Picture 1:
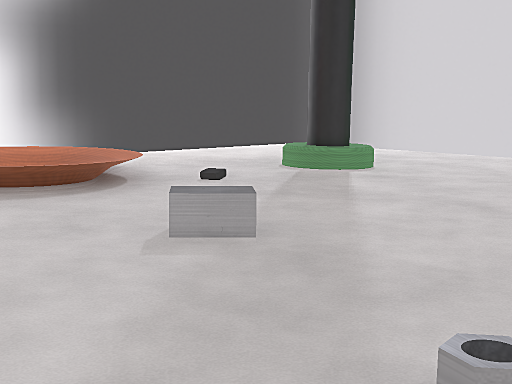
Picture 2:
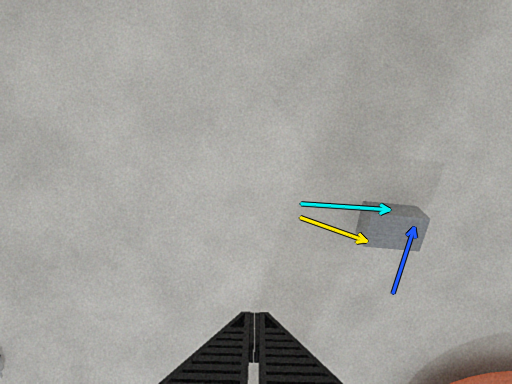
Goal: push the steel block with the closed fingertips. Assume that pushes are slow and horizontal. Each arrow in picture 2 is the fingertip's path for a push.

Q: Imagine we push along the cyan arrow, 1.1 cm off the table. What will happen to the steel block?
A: It slides, and turns clockwise by about 30° (seen from above).
